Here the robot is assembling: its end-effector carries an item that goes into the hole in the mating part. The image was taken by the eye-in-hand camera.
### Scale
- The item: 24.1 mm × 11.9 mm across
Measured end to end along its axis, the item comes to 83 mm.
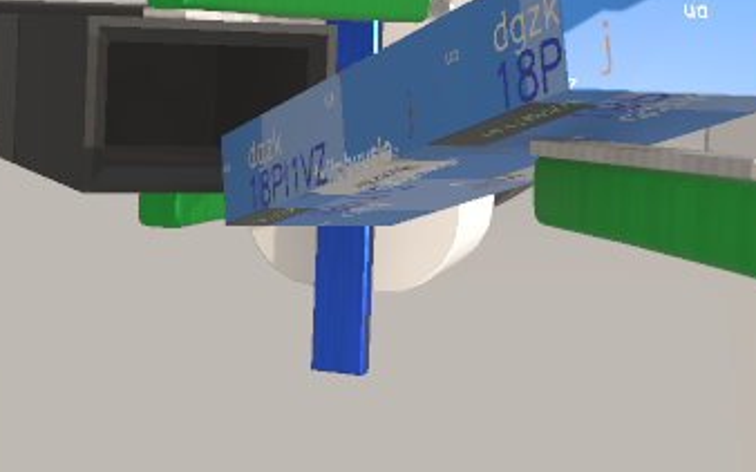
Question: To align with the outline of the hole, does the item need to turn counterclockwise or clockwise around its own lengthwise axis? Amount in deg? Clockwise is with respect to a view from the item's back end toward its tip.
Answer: 0°

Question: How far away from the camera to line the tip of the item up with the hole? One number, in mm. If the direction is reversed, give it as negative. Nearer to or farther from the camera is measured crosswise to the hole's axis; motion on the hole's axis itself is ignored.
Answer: -14.4

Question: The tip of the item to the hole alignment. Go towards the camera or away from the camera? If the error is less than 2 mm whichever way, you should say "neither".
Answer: Towards

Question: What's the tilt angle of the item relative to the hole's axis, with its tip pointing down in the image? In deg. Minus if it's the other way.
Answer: +15

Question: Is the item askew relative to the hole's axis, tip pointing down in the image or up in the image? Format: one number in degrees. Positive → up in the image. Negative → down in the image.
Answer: -15

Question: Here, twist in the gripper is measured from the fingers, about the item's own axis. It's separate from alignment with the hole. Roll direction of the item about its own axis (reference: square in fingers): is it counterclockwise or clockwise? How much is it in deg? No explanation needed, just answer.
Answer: 0°

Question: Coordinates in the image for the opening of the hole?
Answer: x=212, y=107

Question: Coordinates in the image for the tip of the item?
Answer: x=306, y=182

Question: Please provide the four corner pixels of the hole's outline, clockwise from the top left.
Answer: x=112, y=41, x=314, y=48, x=309, y=170, x=107, y=168

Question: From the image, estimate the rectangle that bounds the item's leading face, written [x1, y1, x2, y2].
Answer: [220, 137, 389, 226]

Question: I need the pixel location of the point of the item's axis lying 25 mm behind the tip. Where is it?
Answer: x=387, y=148

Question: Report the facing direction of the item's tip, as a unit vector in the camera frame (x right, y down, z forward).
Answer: [-0.30, 0.22, 0.93]

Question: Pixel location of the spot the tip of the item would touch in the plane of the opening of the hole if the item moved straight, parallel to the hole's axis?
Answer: x=297, y=180

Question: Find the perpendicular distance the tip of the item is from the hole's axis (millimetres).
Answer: 16.1
